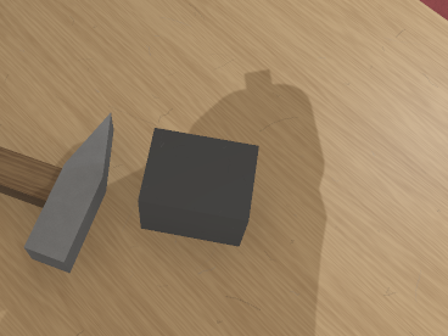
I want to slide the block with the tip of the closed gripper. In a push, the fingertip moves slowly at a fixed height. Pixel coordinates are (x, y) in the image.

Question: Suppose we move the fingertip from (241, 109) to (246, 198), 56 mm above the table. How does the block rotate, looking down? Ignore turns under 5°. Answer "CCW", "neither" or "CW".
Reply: CW
